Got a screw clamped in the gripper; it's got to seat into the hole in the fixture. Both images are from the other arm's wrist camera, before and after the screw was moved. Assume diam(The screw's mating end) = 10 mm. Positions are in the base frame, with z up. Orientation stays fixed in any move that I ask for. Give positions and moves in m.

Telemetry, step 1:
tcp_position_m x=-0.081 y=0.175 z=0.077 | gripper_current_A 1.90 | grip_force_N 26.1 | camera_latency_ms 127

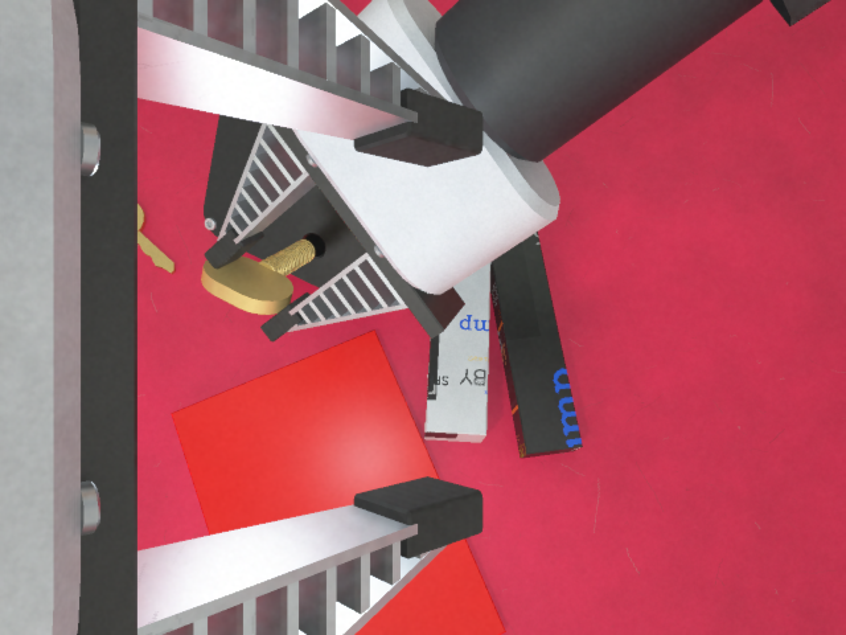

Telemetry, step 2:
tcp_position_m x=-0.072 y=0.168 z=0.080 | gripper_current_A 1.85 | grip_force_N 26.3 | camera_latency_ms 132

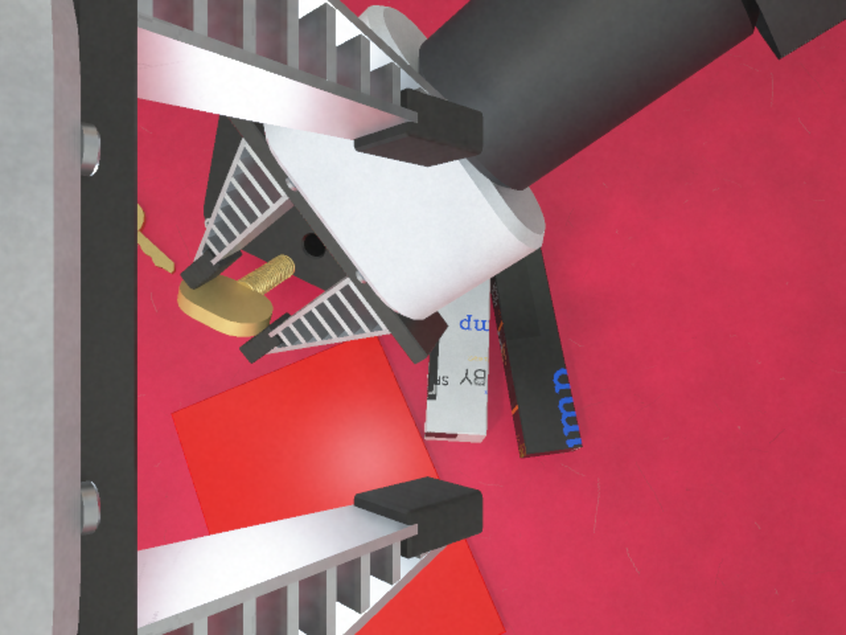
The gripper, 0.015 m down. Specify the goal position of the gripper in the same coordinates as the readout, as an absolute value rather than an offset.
x=-0.072 y=0.168 z=0.065

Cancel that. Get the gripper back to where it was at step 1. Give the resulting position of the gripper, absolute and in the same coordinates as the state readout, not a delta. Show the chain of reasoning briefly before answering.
Now at x=-0.072 y=0.168 z=0.080
Move by x=-0.009 y=0.007 z=-0.003
x: -0.072 - 0.009 = -0.081
y: 0.168 + 0.007 = 0.175
z: 0.080 - 0.003 = 0.077
Answer: x=-0.081 y=0.175 z=0.077
